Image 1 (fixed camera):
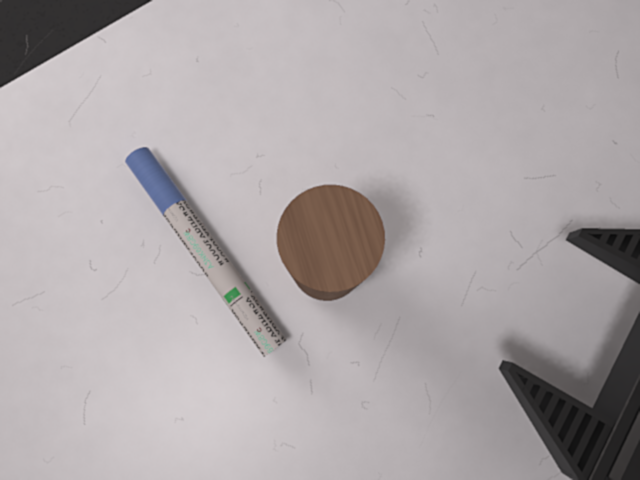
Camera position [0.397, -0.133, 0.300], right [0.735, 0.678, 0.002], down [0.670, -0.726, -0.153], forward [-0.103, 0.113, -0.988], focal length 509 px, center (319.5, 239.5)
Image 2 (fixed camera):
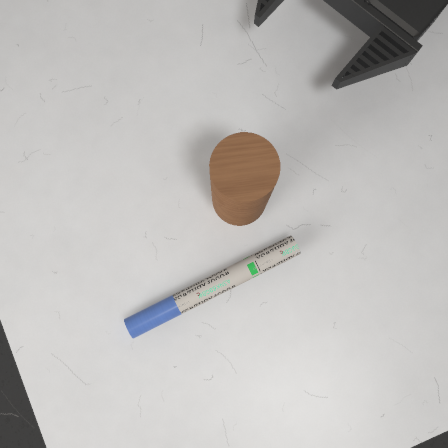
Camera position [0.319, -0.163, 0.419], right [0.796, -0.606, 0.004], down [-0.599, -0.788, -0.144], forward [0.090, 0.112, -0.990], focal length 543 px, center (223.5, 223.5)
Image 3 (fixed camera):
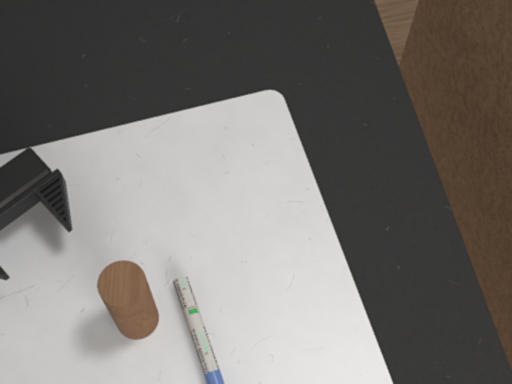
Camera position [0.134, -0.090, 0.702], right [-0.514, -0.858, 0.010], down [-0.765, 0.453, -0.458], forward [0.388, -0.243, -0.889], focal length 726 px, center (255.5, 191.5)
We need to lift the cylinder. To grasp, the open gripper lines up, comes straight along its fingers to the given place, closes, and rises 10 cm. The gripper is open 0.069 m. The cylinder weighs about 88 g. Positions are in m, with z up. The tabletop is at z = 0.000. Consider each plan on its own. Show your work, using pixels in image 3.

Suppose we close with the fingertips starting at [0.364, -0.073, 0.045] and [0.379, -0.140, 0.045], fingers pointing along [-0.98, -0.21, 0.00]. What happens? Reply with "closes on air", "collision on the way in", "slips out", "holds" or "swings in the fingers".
Open fingertips: [104, 335] and [162, 287]
Their height above the table: 0.045 m
Way in: clear.
The fingers overlap it by 0.029 m from their tips.
Width at the pads: 0.042 m
Once gripped, the pads press on it head-on.
Weight: about 88 g
Center of mass: [130, 302]
The pads can hold that.
Answer: holds

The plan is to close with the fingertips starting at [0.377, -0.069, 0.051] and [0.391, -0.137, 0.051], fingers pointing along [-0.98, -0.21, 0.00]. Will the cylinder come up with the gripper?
Open fingertips: [94, 324] and [152, 276]
Their height above the table: 0.051 m
Way in: clear.
The fingers overlap it by 0.016 m from their tips.
Width at the pads: 0.040 m
Once gripped, the pads press on it about 15° from head-on.
Weight: about 88 g
Center of mass: [130, 302]
The pads can hold that.
Answer: Yes.

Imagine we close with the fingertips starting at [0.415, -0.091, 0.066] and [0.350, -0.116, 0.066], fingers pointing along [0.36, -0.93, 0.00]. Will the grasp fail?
Open fingertips: [95, 273] and [151, 318]
Their height above the table: 0.066 m
Way in: clear.
The fingers overlap it by 0.019 m from their tips.
Width at the pads: 0.042 m
Once gripped, the pads press on it about 5° from head-on.
Weight: about 88 g
Center of mass: [130, 302]
The pads can hold that.
Answer: No
